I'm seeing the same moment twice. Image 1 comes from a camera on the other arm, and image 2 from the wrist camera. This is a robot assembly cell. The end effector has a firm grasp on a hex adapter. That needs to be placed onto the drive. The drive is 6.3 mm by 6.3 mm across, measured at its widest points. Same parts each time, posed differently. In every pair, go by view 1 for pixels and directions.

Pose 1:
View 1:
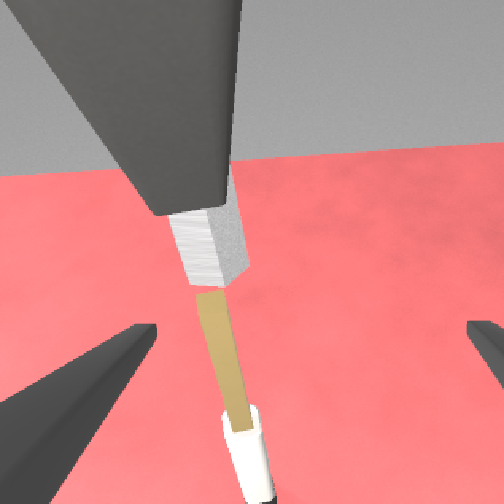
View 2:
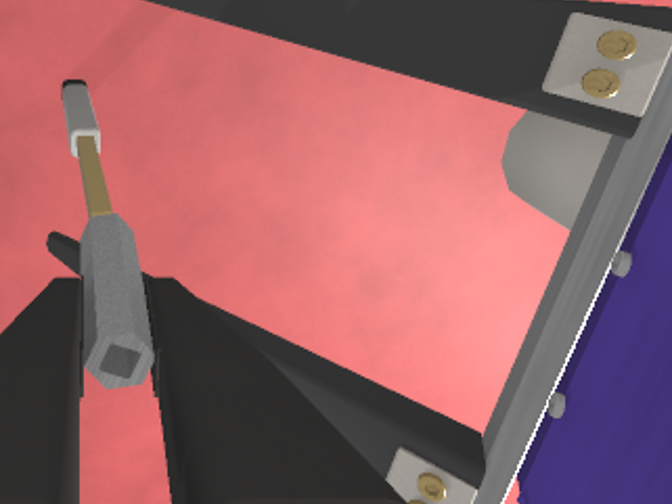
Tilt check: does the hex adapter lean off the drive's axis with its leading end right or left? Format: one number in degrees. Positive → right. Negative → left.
1

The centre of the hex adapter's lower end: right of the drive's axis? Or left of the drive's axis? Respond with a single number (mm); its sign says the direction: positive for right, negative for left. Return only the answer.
2.8

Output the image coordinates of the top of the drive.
(211, 302)

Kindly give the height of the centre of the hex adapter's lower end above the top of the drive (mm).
11.5 mm

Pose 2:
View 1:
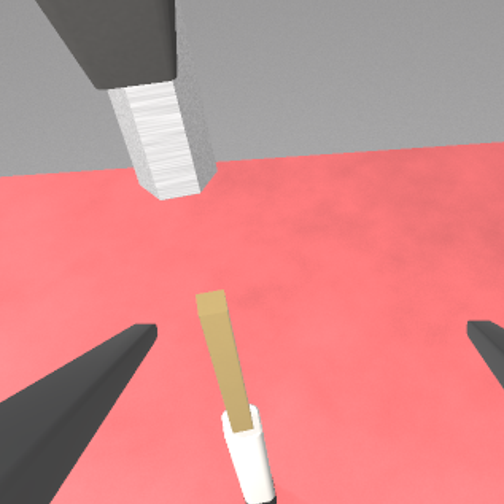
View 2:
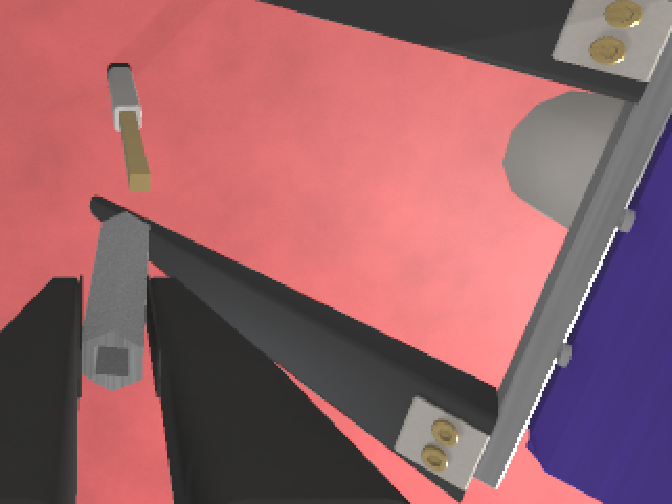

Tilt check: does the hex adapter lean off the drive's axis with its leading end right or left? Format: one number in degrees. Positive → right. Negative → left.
1

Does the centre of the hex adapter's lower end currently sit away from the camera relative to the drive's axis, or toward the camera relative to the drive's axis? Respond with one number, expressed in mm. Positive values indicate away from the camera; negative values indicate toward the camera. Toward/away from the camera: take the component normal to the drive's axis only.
6.3

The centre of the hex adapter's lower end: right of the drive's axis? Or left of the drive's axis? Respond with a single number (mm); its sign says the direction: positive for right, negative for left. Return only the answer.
-0.1

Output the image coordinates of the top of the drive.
(211, 302)

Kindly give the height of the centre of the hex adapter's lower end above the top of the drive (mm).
28.7 mm
